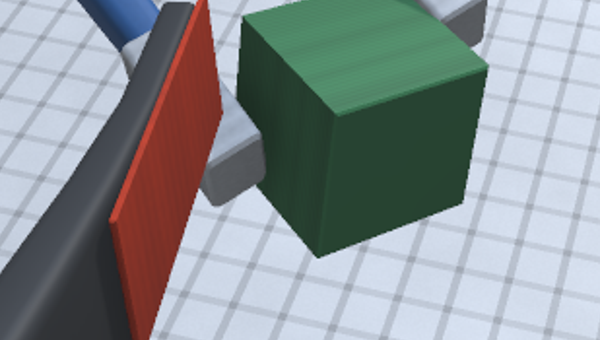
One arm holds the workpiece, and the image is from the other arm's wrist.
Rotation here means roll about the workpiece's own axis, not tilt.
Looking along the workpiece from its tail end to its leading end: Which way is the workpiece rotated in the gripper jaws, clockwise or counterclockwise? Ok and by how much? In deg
counterclockwise, 20°
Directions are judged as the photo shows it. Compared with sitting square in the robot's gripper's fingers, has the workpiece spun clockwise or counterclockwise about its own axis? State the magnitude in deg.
clockwise, 20°
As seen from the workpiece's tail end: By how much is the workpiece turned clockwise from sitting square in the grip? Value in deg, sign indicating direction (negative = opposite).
-20
